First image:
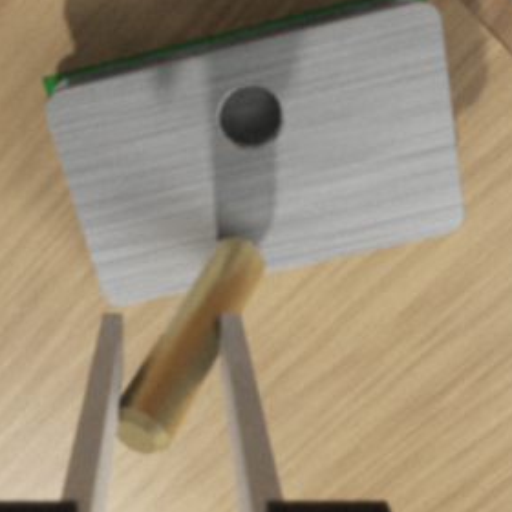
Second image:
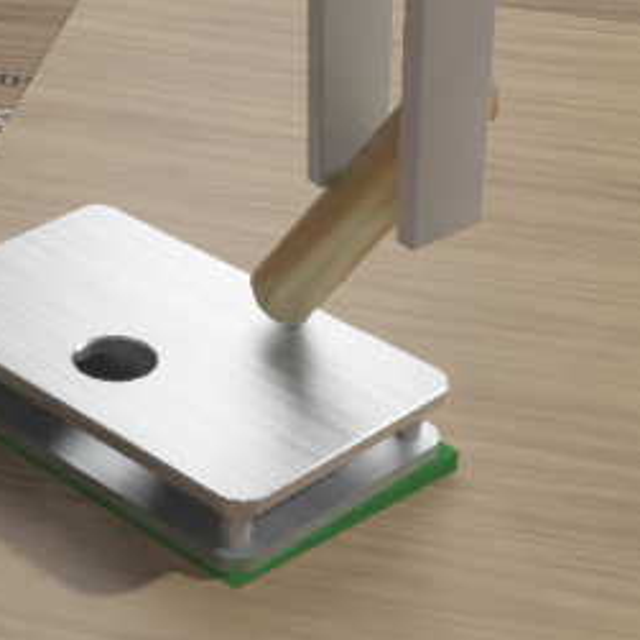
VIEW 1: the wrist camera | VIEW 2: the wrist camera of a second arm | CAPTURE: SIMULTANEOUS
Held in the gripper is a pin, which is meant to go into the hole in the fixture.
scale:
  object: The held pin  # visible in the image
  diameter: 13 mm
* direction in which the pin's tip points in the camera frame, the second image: [-0.47, 0.49, 0.73]
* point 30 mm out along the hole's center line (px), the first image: (265, 157)
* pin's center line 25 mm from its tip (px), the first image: (200, 326)
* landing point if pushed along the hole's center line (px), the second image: (272, 315)
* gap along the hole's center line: 2.6 mm
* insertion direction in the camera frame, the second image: [0.00, 0.76, 0.65]
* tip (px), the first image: (242, 254)
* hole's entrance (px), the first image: (251, 117)
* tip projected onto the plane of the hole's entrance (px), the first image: (241, 249)
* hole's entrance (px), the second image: (115, 358)
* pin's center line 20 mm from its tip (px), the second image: (340, 228)
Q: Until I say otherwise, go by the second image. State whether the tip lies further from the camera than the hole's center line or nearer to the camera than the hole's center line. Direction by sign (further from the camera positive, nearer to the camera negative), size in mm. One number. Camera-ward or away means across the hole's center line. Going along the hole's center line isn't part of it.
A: 17.7
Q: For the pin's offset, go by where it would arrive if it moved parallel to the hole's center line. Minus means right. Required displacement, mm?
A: 27.3 mm
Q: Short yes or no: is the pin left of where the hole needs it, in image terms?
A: No
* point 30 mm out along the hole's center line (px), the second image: (121, 199)
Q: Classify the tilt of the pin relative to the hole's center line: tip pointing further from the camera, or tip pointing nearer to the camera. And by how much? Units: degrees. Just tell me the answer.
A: 12° further
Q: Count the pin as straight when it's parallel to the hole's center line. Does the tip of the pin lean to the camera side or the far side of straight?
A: It leans to the far side, by 12°.
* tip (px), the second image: (274, 302)
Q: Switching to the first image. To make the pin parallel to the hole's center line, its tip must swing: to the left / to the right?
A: left
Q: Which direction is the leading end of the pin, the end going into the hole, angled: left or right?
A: right
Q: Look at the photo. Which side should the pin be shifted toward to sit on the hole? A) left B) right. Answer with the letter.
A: B
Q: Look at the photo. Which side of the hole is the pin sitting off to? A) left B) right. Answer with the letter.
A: A
